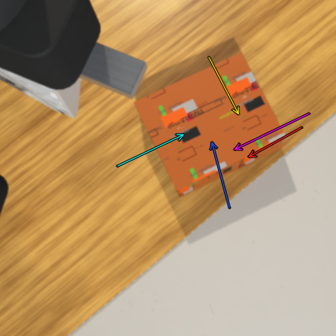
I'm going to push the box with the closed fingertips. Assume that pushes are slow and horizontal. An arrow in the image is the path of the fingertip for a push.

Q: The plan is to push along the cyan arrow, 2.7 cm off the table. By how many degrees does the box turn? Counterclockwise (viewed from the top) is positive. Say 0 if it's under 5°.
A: 0
